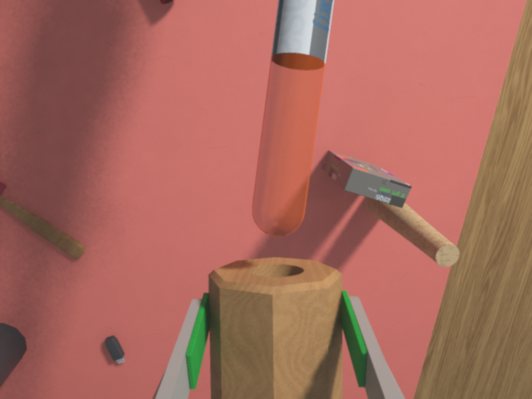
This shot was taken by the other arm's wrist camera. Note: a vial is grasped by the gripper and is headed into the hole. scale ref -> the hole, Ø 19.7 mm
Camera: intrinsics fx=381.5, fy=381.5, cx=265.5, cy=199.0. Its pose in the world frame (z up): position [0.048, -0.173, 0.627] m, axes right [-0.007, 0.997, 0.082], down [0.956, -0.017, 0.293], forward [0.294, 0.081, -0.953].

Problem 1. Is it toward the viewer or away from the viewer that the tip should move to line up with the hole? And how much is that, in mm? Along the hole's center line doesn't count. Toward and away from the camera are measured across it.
Away, 5.5 mm
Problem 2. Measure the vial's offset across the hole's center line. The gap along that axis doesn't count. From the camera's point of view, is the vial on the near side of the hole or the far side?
The near side.
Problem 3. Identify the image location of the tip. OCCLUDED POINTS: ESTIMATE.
(274, 235)
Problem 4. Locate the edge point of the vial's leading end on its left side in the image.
(269, 234)
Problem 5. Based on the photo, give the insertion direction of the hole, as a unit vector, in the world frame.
[0.97, 0.00, 0.25]
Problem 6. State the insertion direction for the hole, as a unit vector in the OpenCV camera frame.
[0.01, 1.00, 0.05]
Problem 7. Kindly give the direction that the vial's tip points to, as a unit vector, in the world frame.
[0.96, -0.14, 0.22]
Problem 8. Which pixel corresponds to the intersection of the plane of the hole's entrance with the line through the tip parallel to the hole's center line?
(275, 274)
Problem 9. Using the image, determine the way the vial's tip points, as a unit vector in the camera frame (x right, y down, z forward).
[-0.13, 0.99, 0.06]
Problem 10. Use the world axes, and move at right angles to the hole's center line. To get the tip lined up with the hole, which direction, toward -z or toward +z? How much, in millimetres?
-z, 5.3 mm
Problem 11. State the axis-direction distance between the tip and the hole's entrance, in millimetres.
13.3 mm
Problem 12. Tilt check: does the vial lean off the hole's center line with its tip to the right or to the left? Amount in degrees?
Left, 8.2 degrees
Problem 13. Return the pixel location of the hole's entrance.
(276, 270)
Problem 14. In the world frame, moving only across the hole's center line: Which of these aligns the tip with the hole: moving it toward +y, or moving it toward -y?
+y
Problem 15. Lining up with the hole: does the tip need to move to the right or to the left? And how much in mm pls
Right, 0.5 mm
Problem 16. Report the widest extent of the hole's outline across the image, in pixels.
55 px
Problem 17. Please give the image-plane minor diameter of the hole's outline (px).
13 px
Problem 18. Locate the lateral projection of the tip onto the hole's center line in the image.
(276, 233)
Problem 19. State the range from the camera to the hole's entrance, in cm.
13.9 cm
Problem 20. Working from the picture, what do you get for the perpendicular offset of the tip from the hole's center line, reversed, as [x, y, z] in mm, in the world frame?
[1.3, 1.0, -5.3]
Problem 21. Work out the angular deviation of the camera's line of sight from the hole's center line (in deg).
76.6 degrees
